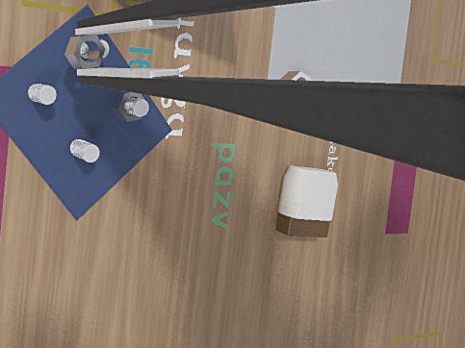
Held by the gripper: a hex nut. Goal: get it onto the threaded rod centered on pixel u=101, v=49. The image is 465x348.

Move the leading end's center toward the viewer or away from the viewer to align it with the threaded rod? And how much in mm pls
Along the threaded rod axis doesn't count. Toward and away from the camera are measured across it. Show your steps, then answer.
Leading end at (80, 52), threaded rod at (101, 49)
Gap along the axis ≈ 3.8 mm
Pushed straight on, it lands at (75, 52)
Its miss has a component of 25.4 px toward the viewer
Scale that way ≈ 2.2 px/mm
Offset = 25.4 / 2.2 = 11.5 mm
So: away, 11.5 mm

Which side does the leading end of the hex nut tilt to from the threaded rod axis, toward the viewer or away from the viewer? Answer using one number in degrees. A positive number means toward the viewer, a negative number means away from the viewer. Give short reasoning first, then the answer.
Leading end at (80, 52)
10 mm back along its center line: (94, 51)
If it were straight, that would be at (91, 51)
The difference has a component of 3.0 px away from the viewer
At about 2.4 px/mm, that's 3.0 / 2.4 = 1.2 mm
Its back end leans asin(1.2 / 10) = 7° that way, so its leading end points toward the viewer
So: 7
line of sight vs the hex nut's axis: 33 degrees
